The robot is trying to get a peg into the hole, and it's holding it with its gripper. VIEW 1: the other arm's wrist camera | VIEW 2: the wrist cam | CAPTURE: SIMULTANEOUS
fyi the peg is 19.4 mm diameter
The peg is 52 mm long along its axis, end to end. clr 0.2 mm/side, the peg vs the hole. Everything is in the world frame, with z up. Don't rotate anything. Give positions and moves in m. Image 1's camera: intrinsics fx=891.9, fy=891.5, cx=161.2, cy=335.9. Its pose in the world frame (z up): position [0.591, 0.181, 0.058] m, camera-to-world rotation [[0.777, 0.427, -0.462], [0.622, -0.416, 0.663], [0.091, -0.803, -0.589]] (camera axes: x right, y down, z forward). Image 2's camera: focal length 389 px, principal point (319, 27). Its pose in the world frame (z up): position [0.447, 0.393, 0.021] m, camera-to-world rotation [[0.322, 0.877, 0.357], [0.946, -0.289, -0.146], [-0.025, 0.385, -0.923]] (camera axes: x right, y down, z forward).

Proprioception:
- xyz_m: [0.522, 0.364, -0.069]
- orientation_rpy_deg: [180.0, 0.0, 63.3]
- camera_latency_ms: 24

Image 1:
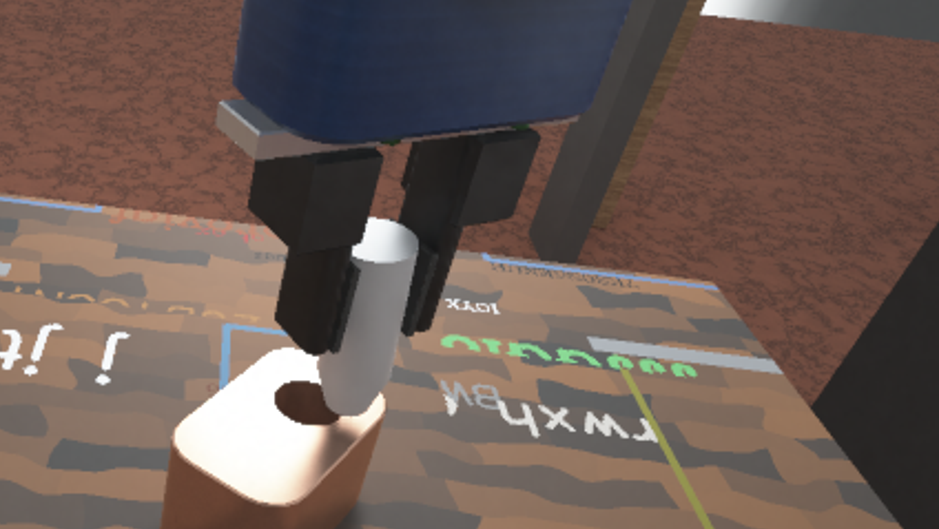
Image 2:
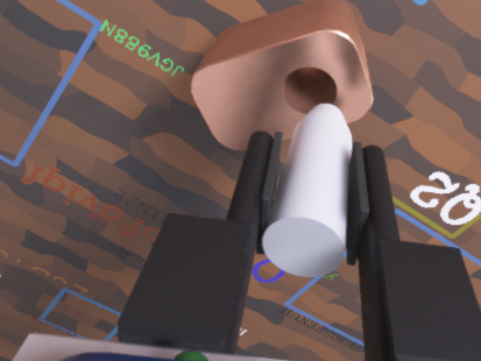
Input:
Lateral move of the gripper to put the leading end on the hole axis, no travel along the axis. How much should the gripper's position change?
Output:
[-0.010, -0.003, 0.000]
